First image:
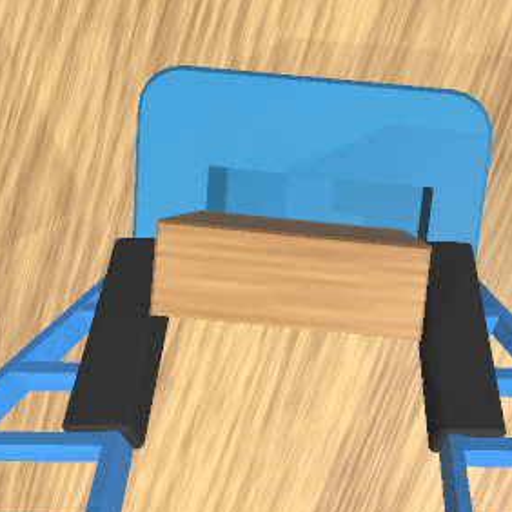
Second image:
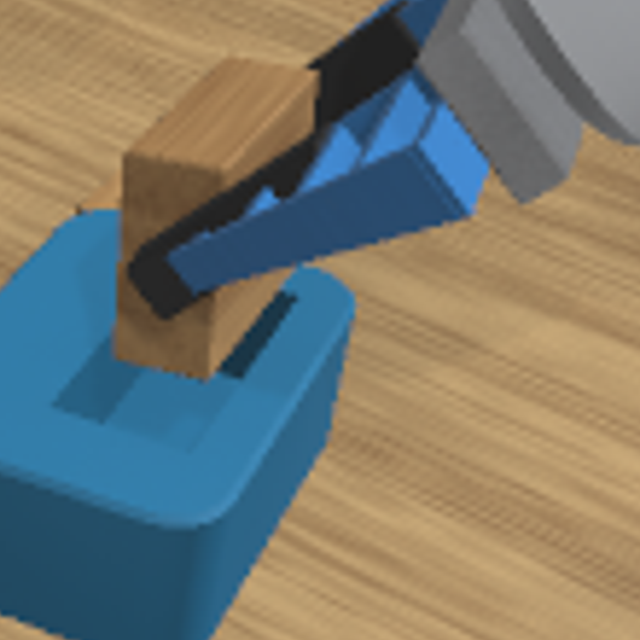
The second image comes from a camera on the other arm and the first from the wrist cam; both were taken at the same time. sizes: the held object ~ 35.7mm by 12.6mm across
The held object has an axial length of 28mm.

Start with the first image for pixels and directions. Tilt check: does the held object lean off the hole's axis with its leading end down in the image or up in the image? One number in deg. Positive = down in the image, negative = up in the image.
5
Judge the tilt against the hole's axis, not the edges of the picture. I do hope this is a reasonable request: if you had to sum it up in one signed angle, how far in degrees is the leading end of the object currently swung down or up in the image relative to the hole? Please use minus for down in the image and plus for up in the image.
-5°
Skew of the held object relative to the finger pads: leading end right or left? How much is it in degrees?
0 degrees
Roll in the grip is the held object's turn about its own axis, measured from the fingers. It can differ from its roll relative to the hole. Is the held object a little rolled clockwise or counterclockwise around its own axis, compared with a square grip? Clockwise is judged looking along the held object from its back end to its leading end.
clockwise
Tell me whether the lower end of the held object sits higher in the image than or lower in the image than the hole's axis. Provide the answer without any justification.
lower
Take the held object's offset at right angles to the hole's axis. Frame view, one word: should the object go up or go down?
up
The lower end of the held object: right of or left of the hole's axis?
left
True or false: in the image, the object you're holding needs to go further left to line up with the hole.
False
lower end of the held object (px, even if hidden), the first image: (299, 255)
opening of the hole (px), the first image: (315, 227)
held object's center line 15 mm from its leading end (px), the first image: (294, 266)
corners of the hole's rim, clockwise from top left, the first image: (208, 165), (433, 187), (421, 289), (202, 266)
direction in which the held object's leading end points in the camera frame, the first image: [0.00, -0.08, 1.00]
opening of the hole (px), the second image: (180, 348)
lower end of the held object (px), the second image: (209, 312)
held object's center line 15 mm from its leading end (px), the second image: (217, 207)
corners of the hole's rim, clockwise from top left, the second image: (170, 258), (299, 296), (191, 453), (49, 406)
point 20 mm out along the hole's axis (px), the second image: (199, 220)
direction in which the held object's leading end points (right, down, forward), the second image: [-0.01, 0.85, 0.53]
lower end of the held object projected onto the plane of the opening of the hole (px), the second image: (201, 364)
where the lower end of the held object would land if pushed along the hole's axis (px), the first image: (303, 246)
